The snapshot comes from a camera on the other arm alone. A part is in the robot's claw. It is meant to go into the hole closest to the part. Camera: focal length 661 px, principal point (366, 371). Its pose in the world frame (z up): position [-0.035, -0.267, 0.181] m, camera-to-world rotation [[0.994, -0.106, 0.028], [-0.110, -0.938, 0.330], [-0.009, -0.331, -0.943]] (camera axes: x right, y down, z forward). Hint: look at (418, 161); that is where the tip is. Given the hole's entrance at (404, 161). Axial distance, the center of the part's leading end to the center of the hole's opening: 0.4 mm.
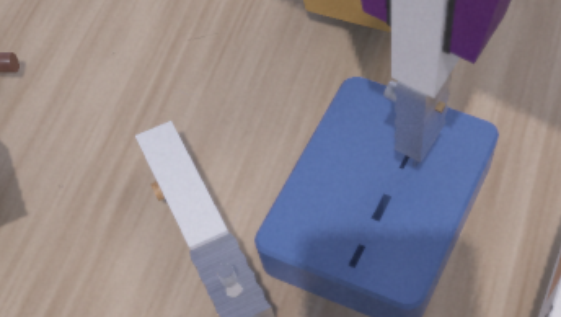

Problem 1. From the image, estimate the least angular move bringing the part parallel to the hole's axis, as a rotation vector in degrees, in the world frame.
[-6, 2, 0]

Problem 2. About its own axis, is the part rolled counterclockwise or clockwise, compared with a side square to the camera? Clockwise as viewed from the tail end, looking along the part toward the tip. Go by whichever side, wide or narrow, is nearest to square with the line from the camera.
clockwise

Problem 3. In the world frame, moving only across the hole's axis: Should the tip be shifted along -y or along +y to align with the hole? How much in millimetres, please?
0.7 mm +y

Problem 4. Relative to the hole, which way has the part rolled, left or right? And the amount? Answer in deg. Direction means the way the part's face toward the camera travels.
Can't tell exactly from this view: somewhere between 24 deg left and 4 deg right. I'd look again from closer, or from another side.

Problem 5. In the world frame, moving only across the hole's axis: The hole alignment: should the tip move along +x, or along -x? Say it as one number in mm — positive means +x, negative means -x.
-3.7

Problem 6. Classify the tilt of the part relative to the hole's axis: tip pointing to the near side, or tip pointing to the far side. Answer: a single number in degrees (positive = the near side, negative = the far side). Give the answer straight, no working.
-6

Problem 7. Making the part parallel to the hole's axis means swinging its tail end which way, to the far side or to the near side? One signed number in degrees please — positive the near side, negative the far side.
-6

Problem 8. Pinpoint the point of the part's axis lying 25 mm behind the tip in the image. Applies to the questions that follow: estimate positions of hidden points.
(422, 106)

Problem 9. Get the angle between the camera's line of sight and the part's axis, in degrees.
31

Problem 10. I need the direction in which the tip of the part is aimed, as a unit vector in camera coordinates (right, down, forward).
[0.03, 0.23, 0.97]

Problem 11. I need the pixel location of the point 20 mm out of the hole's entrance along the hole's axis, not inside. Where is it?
(408, 112)

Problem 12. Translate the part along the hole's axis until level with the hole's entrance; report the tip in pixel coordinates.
(417, 162)

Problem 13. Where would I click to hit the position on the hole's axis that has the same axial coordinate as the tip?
(404, 160)
